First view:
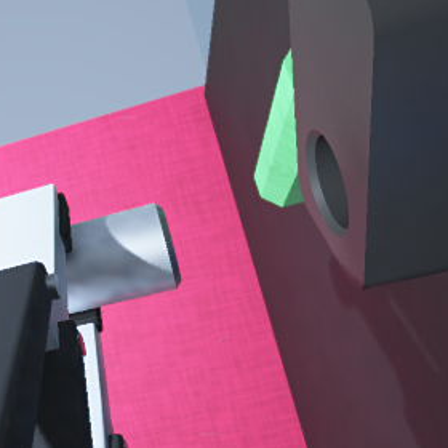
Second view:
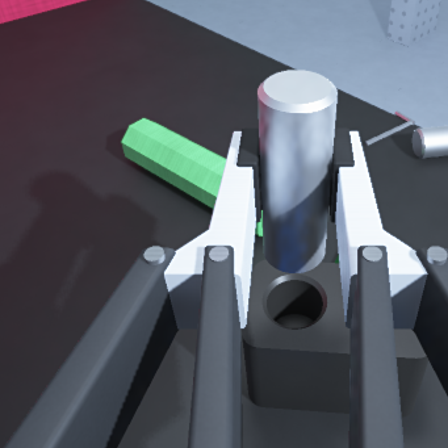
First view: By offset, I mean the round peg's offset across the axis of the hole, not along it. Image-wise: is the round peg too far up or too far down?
Too far down
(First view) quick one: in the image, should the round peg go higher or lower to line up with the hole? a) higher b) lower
a
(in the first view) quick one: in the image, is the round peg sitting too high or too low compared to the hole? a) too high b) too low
b
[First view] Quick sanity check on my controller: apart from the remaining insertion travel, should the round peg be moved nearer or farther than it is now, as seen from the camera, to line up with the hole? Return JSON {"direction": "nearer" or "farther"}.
{"direction": "farther"}
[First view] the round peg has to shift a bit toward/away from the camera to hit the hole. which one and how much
away, 6 mm
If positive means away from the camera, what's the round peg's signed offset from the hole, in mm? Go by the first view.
-6 mm
